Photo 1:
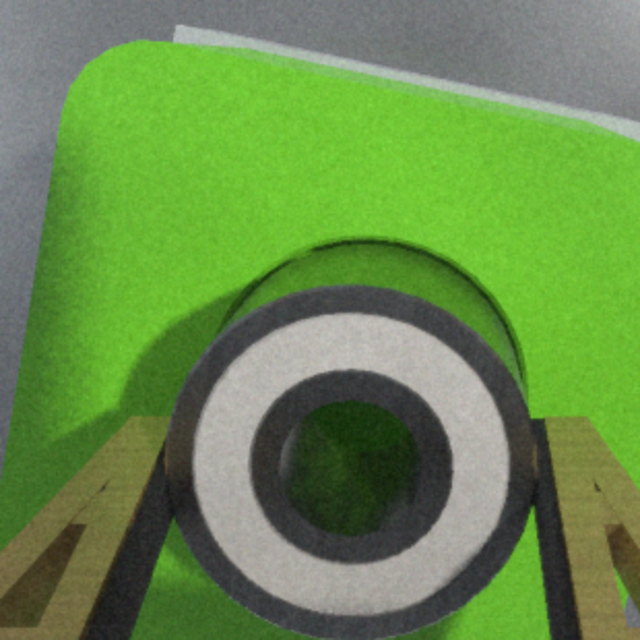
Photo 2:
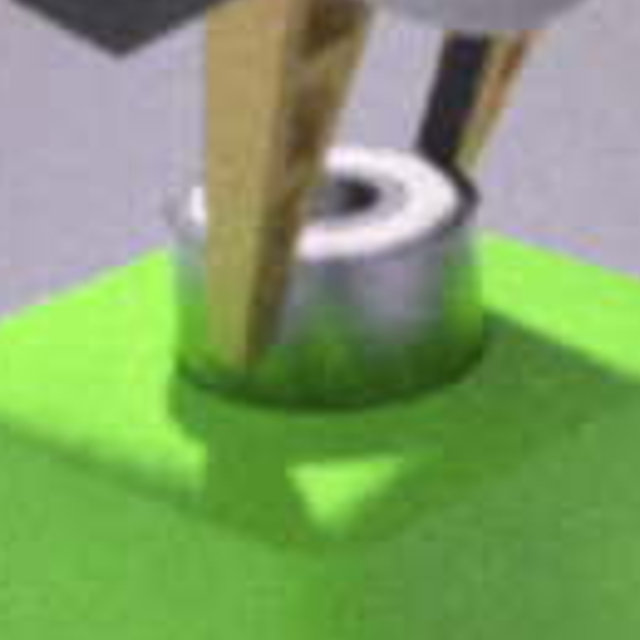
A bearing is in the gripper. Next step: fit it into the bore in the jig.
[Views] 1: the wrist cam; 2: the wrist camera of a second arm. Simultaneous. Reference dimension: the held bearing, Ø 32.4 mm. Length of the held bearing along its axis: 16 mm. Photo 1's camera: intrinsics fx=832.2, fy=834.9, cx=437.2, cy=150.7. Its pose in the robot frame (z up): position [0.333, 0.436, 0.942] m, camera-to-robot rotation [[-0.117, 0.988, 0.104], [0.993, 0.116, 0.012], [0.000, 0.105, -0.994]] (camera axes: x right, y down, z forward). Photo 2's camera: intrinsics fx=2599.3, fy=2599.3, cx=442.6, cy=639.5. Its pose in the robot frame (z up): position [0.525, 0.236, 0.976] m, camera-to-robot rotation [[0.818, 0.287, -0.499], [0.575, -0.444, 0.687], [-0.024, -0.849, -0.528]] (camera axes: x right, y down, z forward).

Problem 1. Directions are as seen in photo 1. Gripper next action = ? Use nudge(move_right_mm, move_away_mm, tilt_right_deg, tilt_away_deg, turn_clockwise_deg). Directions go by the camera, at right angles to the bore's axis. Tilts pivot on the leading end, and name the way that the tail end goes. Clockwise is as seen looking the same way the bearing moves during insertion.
nudge(0.0, 0.0, 0, 0, 0)
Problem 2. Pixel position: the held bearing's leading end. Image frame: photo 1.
(366, 395)
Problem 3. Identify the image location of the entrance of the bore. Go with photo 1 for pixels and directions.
(366, 394)
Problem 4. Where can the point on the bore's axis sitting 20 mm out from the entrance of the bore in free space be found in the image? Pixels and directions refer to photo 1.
(345, 491)
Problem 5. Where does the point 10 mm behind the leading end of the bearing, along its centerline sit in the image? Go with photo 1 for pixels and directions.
(357, 437)
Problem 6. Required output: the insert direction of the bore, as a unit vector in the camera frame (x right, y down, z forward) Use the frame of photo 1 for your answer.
[0.00, -0.11, 0.99]
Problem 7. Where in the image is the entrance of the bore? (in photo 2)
(330, 340)
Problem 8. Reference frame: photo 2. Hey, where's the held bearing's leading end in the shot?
(330, 339)
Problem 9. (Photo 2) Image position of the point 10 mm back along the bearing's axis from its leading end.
(325, 252)
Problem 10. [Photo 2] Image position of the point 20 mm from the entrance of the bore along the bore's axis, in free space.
(321, 162)
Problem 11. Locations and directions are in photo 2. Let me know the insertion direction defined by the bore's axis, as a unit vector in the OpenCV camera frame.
[0.02, 0.85, 0.53]
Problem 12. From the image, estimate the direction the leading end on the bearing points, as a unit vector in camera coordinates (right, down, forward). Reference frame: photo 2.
[0.02, 0.85, 0.53]
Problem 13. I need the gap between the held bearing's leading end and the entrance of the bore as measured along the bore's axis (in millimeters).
0
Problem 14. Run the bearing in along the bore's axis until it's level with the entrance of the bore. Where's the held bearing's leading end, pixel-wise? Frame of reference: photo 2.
(330, 340)
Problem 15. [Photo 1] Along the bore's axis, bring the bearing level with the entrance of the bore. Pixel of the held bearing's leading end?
(366, 394)
